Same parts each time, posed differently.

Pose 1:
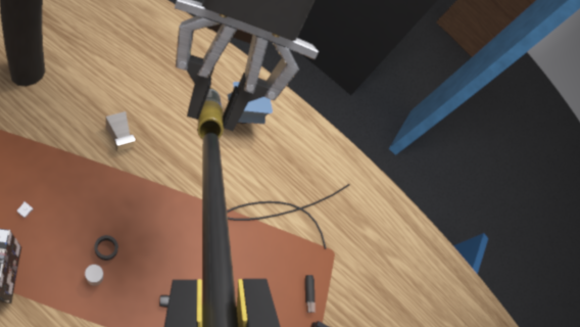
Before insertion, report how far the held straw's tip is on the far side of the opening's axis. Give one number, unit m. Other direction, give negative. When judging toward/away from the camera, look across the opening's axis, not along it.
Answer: 0.0000
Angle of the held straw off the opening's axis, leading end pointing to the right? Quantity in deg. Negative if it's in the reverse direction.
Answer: 0.0
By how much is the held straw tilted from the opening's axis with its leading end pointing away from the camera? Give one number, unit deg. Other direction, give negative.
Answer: 0.0
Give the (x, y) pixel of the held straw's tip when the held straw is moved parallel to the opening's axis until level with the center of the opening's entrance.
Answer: [210, 130]

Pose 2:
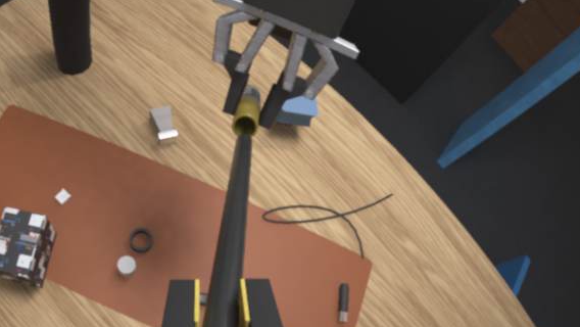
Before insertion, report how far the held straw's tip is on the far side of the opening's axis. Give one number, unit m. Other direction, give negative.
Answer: 0.0041
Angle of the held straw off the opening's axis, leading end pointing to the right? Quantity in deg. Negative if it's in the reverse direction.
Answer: 0.0
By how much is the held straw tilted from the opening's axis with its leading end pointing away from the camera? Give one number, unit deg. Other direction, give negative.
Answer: 0.0
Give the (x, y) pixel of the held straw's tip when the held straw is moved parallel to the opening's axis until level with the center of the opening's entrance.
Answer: [245, 132]

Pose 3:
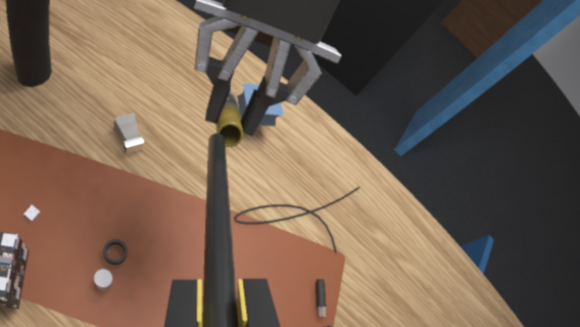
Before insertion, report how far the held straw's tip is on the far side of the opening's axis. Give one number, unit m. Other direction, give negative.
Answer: -0.0013
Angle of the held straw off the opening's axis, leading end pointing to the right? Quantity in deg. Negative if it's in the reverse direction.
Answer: 0.9
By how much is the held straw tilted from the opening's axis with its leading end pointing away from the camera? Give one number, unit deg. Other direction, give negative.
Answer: 0.1
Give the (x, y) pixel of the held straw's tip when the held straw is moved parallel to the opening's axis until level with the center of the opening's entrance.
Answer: [216, 134]

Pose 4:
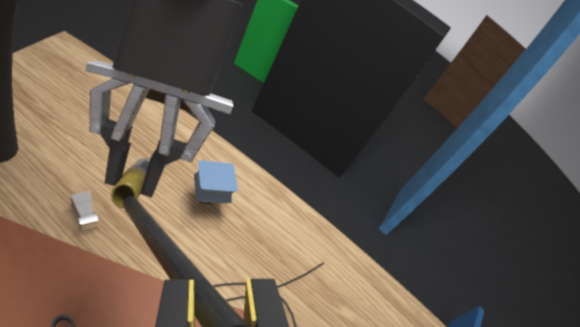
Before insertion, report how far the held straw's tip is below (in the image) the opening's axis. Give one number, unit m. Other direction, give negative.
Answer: 0.0046
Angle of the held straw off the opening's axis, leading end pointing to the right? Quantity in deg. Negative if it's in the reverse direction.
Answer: -19.1
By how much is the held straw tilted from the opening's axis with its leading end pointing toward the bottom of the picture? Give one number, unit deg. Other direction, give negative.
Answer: 2.1
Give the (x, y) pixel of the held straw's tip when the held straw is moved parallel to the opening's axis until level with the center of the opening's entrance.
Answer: [131, 202]

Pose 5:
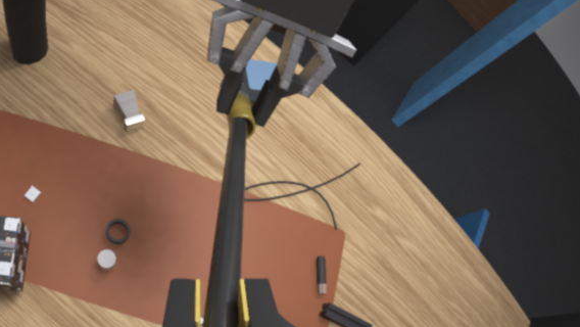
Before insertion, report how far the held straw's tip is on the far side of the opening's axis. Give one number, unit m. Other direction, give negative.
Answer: -0.0075
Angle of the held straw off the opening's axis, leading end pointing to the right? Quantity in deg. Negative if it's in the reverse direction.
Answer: 6.3
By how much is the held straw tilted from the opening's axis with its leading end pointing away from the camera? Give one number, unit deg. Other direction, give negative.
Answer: 2.3
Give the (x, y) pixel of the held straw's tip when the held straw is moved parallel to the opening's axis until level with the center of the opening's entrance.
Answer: [236, 117]

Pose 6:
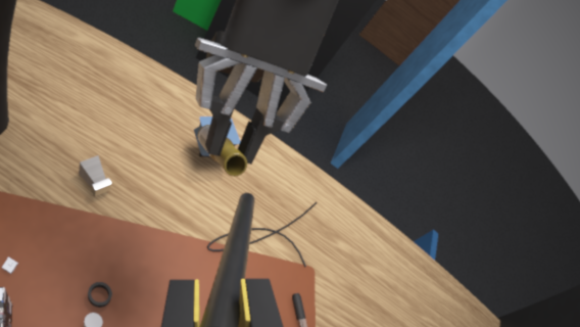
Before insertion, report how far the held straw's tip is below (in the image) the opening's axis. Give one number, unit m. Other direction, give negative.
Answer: 0.0135
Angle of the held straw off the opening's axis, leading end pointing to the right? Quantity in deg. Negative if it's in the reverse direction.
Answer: 19.4
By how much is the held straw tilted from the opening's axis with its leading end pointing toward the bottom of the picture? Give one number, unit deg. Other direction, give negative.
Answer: 9.9
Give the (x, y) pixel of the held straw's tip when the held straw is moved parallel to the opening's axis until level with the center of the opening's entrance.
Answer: [234, 183]

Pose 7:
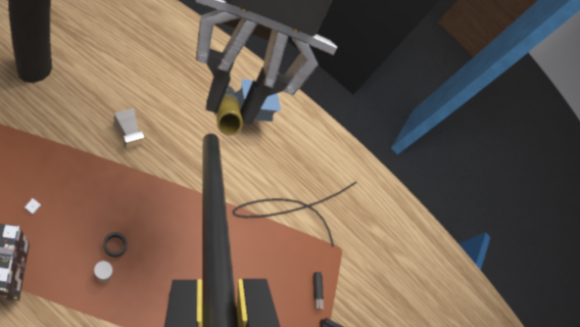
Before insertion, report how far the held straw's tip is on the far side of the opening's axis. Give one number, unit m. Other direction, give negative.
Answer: 0.0022
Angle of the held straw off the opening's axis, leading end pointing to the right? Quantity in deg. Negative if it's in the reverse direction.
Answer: 0.0
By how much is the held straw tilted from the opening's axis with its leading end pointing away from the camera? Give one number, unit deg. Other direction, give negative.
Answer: 0.0
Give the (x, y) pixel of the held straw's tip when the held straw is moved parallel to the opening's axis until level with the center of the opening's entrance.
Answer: [210, 129]

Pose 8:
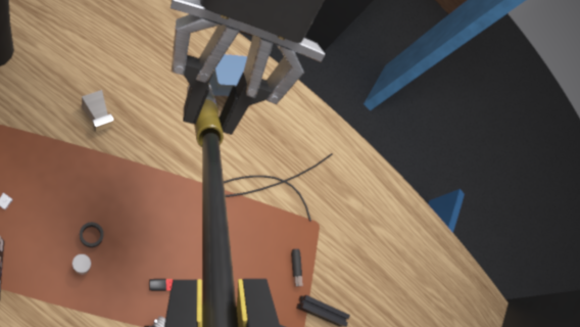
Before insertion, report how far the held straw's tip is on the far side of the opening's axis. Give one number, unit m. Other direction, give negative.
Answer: -0.0005
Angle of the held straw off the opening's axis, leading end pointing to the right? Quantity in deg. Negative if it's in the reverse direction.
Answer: 3.2
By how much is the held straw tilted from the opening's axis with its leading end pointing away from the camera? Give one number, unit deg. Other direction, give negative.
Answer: 7.8
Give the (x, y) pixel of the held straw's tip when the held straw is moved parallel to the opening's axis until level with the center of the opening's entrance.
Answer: [209, 137]
